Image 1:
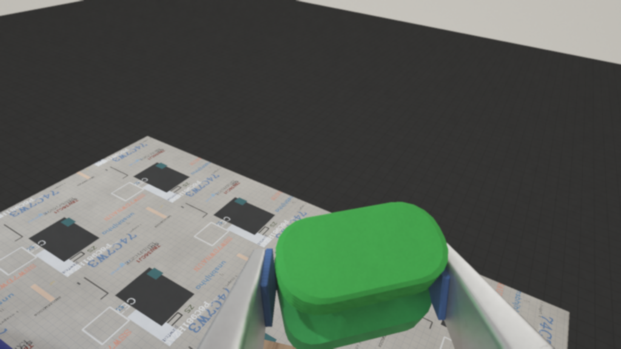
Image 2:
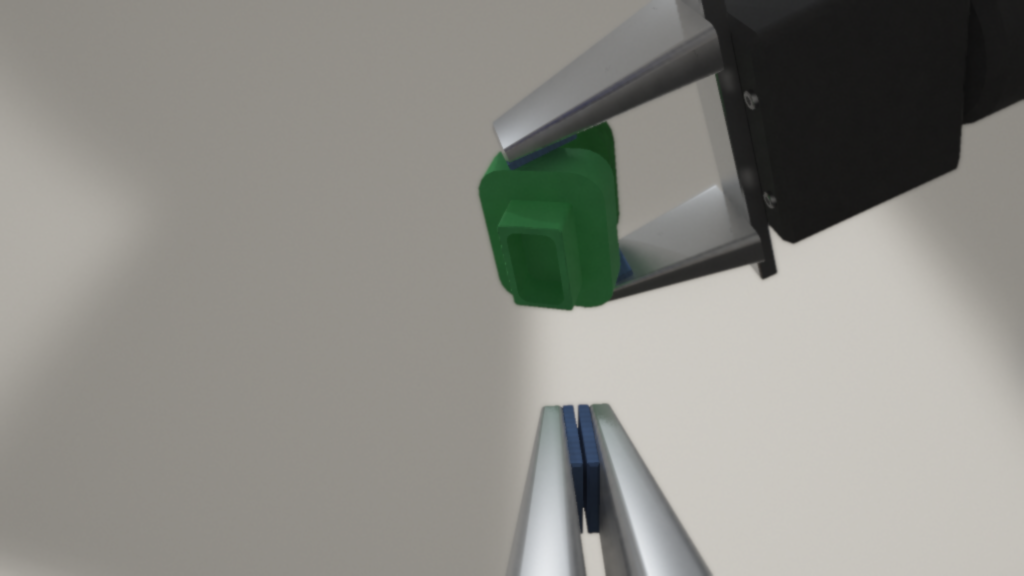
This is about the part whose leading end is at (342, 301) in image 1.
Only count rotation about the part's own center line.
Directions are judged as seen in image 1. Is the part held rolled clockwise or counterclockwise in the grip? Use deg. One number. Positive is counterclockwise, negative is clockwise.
12

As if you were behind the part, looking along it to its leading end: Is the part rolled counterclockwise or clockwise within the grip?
Counterclockwise

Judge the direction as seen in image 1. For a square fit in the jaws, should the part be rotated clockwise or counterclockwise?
Clockwise

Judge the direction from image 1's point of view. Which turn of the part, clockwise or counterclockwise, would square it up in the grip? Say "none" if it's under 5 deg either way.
Clockwise

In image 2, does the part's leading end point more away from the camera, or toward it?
Toward
